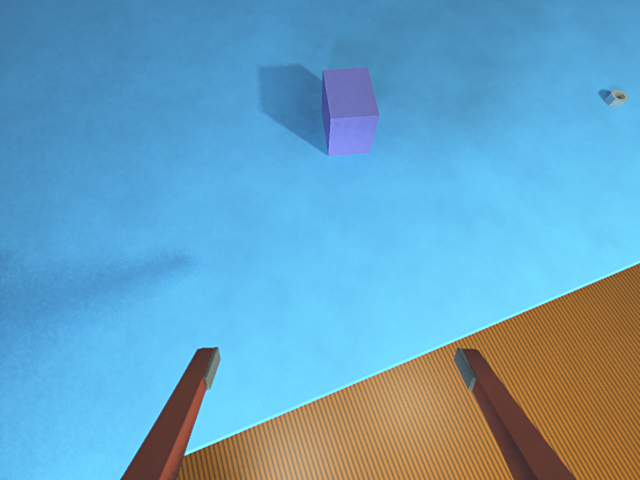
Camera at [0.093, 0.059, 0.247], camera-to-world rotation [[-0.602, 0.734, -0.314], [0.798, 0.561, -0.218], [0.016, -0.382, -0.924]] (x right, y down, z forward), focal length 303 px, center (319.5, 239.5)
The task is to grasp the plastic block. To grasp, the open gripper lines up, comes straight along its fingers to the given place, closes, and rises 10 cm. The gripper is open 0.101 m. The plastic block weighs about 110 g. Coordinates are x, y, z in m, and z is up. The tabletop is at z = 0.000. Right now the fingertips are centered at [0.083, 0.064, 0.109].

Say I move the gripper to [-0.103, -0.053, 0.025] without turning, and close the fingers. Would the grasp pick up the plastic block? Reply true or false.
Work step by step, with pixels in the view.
Open fingertips: [293, 113] and [398, 114]
Their height above the table: 0.025 m
Way in: clear.
The fingers overlap it by 0.039 m from their tips.
Width at the pads: 0.043 m
Once gripped, the pads press on it about 5° from head-on.
Weight: about 110 g
Center of mass: [347, 113]
The pads can hold that.
Answer: true

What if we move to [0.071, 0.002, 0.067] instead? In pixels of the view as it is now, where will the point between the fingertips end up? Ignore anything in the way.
[263, 274]

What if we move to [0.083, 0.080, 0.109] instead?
[368, 377]

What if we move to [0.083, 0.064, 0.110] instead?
[338, 352]

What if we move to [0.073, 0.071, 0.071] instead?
[354, 348]
